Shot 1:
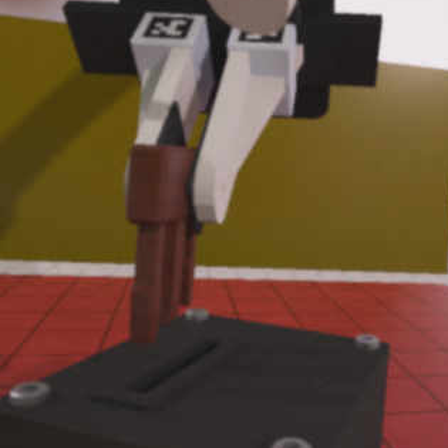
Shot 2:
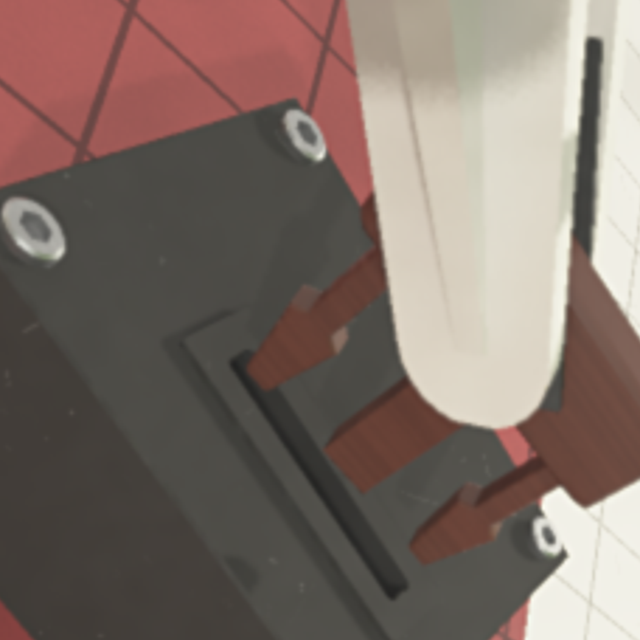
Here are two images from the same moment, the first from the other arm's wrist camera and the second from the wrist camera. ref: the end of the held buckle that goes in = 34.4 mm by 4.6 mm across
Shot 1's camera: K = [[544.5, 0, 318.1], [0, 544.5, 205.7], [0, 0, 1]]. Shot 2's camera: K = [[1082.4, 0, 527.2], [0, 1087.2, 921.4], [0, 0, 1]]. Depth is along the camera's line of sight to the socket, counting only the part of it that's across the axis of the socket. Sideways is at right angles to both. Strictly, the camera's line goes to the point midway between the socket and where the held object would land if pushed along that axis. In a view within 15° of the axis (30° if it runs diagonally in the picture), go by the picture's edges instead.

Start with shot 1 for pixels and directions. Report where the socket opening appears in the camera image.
(179, 362)
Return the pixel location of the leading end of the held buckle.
(164, 320)
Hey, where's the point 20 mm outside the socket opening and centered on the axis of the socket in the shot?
(184, 274)
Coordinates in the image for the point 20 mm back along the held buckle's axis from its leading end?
(170, 233)
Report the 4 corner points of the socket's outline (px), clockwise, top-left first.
(120, 389), (206, 338), (224, 342), (143, 394)
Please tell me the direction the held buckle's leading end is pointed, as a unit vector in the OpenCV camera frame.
[-0.10, 0.99, 0.09]
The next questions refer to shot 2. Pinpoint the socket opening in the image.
(323, 479)
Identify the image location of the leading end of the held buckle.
(347, 462)
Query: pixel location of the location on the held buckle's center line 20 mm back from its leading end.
(459, 382)
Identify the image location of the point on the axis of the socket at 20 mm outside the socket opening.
(422, 406)
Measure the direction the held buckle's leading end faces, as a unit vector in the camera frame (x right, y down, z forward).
[-0.74, 0.17, 0.65]
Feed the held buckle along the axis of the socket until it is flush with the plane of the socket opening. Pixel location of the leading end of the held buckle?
(305, 494)
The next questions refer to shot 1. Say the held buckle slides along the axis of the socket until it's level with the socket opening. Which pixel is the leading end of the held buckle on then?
(161, 359)
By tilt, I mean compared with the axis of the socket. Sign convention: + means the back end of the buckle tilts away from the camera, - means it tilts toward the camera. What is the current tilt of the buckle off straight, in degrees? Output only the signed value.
-2
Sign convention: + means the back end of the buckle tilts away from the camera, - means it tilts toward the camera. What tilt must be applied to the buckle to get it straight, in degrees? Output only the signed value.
+2
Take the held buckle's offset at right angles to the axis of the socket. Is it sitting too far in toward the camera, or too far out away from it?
Too far out away from it
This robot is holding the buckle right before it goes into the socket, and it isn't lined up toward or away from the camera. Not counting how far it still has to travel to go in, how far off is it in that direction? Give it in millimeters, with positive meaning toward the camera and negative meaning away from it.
-2.1 mm
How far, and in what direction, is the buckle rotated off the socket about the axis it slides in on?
15 degrees counterclockwise
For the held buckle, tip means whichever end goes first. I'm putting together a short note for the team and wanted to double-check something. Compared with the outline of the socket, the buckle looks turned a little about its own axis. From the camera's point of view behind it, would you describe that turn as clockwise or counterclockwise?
Counterclockwise
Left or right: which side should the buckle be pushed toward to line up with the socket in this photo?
right
